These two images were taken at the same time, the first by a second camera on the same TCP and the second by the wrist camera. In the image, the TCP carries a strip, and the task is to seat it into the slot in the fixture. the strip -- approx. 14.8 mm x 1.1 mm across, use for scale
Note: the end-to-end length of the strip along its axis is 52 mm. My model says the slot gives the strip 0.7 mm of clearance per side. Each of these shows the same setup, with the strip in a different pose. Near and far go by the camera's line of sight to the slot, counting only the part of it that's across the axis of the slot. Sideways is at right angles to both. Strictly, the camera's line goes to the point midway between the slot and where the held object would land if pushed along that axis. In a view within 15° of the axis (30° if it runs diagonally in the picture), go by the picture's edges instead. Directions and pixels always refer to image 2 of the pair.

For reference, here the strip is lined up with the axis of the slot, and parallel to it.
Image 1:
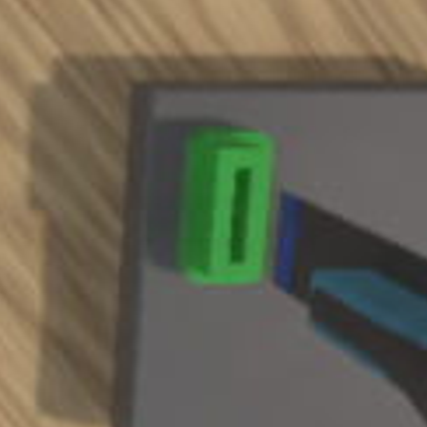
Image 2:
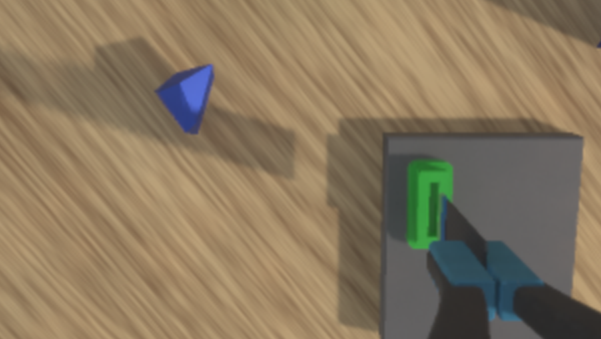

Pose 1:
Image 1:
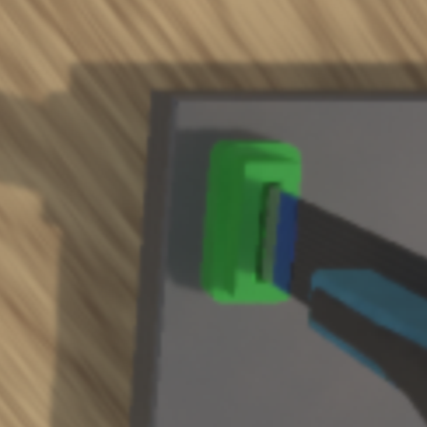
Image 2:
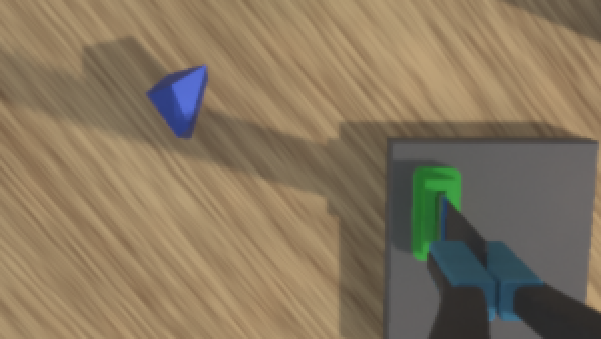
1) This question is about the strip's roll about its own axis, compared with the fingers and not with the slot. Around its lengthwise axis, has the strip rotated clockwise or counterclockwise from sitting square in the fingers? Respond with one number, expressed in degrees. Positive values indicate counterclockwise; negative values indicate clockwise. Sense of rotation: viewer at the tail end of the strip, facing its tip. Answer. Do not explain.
0

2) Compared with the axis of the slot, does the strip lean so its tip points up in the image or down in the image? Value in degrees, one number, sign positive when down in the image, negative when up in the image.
0

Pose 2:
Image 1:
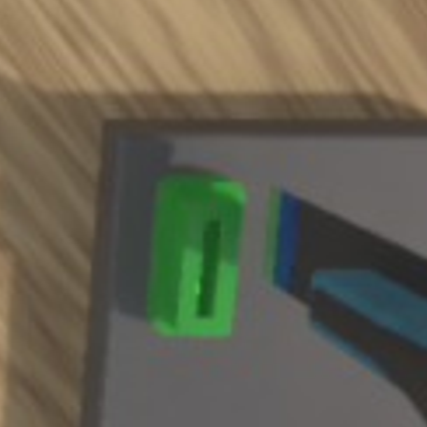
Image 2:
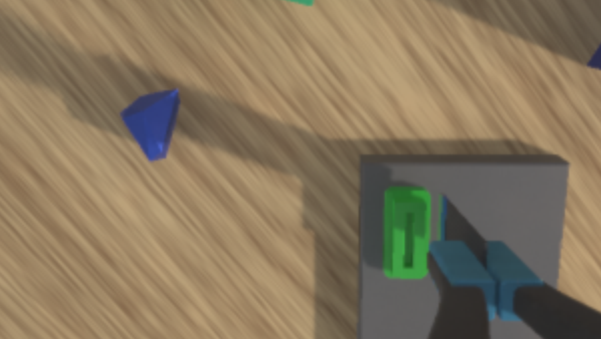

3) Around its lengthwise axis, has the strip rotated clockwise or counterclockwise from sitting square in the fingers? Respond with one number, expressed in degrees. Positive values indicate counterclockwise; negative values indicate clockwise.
0

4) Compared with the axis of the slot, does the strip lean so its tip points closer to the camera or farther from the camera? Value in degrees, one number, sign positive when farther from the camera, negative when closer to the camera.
3

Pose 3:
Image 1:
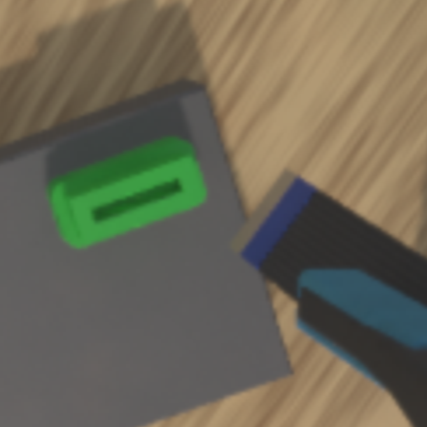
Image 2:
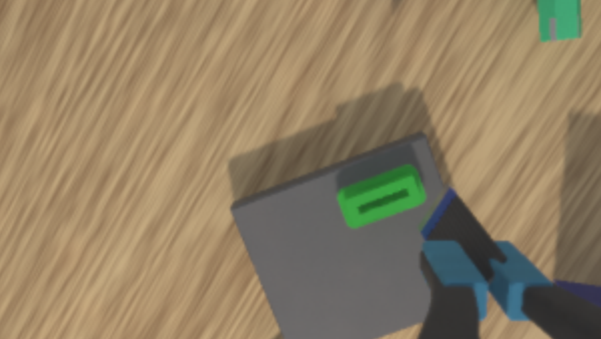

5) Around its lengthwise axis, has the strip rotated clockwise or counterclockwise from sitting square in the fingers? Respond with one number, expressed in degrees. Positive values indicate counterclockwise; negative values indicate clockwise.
-30

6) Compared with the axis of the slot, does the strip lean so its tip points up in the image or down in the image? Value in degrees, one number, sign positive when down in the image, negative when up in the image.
-7
